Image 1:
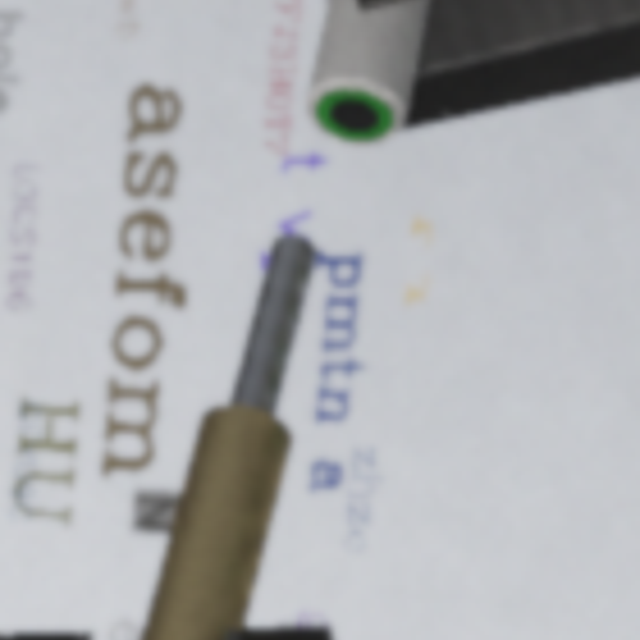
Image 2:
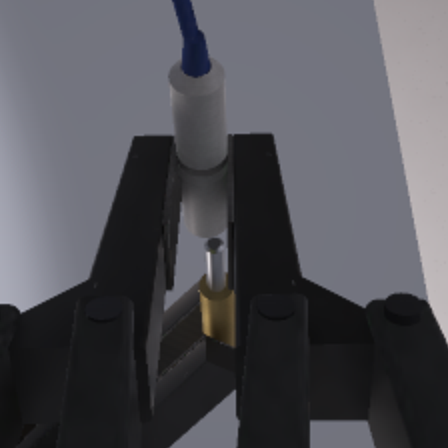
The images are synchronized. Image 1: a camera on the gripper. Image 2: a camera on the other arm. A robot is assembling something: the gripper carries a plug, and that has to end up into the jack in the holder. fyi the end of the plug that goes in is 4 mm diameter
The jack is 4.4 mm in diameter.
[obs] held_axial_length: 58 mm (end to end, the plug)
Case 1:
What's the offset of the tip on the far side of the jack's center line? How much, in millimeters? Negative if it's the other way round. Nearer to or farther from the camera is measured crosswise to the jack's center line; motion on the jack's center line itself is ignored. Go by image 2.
3
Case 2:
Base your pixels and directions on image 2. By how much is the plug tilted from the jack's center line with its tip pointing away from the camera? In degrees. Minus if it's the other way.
-2
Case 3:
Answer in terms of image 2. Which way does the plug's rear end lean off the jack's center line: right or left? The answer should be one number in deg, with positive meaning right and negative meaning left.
0
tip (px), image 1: (296, 243)
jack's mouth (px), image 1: (354, 115)
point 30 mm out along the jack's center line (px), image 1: (288, 425)
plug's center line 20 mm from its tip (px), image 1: (241, 452)
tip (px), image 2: (214, 243)
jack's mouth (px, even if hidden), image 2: (206, 219)
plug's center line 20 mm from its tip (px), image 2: (216, 289)
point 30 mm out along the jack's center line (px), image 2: (212, 297)
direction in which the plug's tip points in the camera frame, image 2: [-0.03, -0.54, -0.84]
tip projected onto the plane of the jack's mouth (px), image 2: (211, 208)
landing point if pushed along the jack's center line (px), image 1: (323, 119)
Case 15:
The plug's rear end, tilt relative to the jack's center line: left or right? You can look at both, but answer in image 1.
left
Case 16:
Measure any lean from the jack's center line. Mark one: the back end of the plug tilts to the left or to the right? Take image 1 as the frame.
left
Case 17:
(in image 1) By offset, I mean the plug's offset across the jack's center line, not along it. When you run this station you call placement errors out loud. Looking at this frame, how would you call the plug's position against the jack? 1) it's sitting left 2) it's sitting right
1
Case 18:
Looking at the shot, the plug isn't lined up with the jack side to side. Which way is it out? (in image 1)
Left
